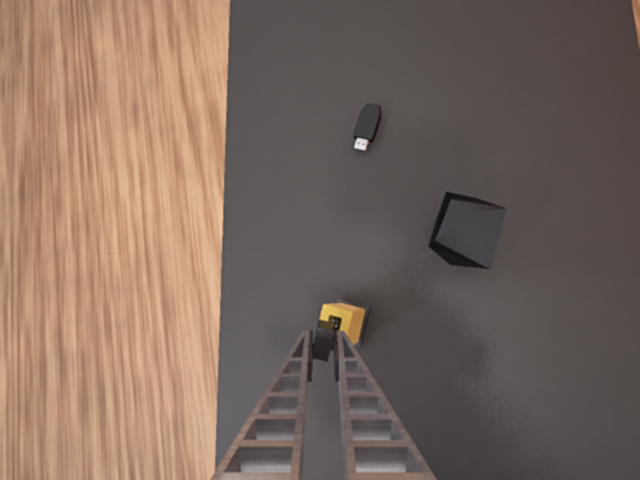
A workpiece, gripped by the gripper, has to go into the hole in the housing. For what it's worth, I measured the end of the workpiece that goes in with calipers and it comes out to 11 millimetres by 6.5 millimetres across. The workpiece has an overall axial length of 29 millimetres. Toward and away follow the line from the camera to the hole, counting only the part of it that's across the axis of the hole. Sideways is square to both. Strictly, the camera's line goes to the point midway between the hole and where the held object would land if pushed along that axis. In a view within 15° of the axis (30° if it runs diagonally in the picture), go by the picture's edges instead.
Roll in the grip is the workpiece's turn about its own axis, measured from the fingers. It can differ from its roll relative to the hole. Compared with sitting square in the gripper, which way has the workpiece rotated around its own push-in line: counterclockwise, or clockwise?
It has rotated clockwise, by 13 degrees.
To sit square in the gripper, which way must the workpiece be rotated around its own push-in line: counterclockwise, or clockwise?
It must be rotated counterclockwise, by 13 degrees.
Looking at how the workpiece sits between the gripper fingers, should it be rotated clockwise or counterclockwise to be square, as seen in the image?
Counterclockwise
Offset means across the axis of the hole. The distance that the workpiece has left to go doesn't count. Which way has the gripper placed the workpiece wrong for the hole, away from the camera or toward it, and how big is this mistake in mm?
Away from the camera, 3 mm.
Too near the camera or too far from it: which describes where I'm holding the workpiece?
Too far from it.
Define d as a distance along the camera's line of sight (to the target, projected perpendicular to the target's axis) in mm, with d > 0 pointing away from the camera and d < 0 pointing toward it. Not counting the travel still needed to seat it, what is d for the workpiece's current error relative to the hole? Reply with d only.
3
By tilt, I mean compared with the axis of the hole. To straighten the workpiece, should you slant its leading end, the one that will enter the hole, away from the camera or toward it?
toward
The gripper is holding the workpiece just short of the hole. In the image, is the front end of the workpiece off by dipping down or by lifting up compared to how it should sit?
up
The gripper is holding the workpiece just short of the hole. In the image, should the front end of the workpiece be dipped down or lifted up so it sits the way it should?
down
